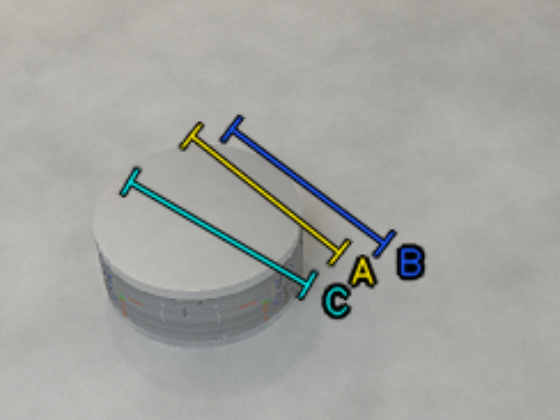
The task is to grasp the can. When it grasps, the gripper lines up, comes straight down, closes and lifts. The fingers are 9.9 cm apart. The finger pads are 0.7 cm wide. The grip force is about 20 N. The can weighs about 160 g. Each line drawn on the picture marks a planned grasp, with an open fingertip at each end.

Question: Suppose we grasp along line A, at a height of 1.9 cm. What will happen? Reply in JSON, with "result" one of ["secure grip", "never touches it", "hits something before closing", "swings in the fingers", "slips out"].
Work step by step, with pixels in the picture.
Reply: Open fingertips: (191, 136) and (339, 252)
Way in: clear.
The fingers overlap it by 1.6 cm from their tips.
They meet a corner or a slope.
That's too steep for friction to hold.
Answer: {"result": "slips out"}
